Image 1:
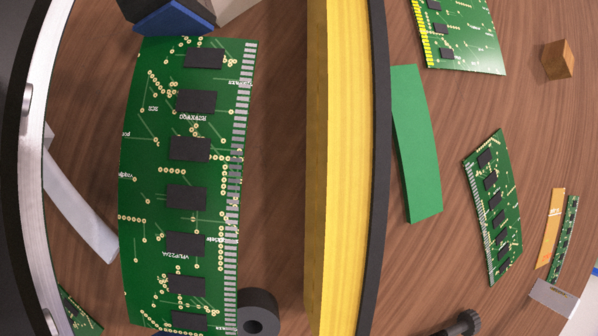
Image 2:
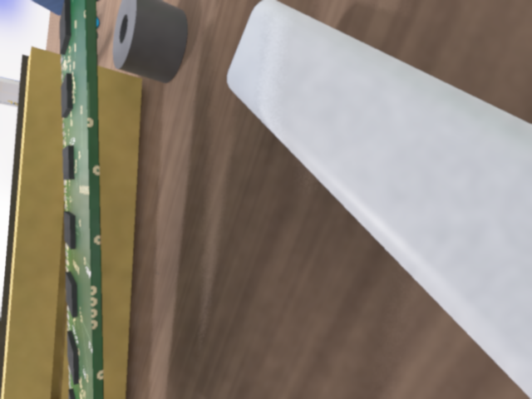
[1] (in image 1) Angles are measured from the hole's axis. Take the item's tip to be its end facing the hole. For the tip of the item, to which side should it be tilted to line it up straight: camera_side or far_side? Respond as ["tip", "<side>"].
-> ["tip", "camera_side"]
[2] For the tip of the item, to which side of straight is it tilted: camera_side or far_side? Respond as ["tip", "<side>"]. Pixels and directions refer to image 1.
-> ["tip", "far_side"]
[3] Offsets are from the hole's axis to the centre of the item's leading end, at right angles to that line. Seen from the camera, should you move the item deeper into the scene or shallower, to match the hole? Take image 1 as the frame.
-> Deeper
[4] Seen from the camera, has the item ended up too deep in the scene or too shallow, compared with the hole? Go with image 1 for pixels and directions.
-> Too shallow
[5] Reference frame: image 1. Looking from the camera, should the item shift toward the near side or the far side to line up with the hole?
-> Far side
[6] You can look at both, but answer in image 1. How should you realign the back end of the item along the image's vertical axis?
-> Tilt it down
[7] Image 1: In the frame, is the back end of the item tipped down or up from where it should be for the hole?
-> up
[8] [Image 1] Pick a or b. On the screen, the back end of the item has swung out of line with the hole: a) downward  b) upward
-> b
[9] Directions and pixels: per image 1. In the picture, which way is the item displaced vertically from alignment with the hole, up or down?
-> Down
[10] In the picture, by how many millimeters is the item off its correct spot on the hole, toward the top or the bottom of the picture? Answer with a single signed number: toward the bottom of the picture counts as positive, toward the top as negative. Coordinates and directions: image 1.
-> +6.2 mm
